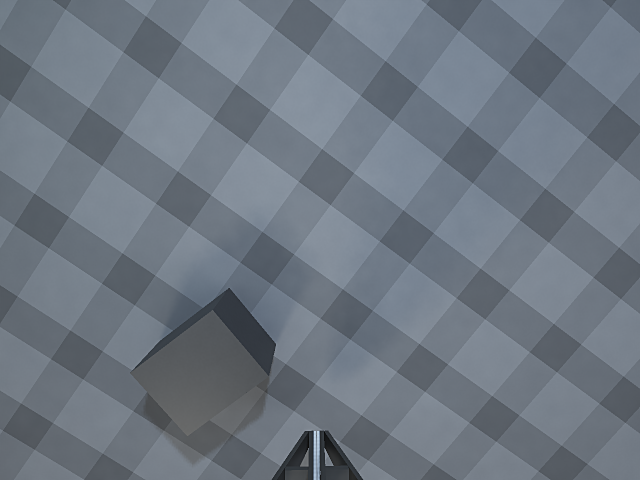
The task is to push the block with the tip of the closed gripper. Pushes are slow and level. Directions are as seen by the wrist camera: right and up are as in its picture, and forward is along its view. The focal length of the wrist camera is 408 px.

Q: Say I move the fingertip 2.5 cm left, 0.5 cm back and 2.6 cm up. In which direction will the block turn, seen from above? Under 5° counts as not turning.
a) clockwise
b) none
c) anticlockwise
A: c

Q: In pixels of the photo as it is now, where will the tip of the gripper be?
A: (240, 365)
